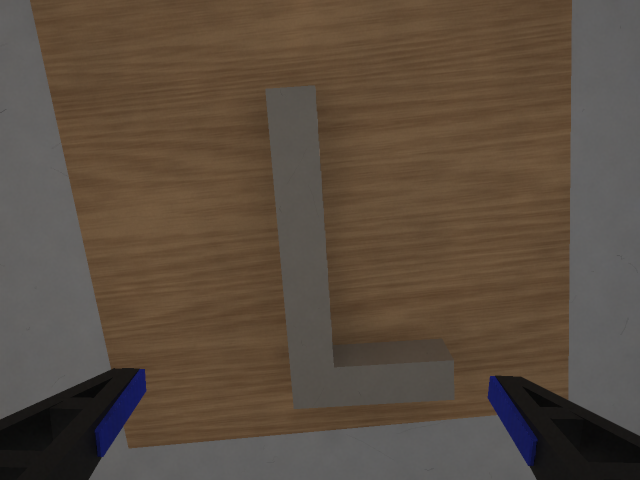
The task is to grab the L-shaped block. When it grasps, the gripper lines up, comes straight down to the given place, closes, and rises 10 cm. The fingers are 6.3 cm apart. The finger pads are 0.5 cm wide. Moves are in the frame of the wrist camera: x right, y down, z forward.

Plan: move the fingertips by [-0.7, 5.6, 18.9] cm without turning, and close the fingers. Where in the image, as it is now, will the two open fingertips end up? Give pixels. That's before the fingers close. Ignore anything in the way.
[251, 385] and [363, 387]

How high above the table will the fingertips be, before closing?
1.1 cm

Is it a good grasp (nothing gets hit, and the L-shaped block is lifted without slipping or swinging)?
No

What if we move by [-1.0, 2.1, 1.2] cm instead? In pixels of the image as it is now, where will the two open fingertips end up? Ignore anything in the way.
[116, 464] and [420, 470]
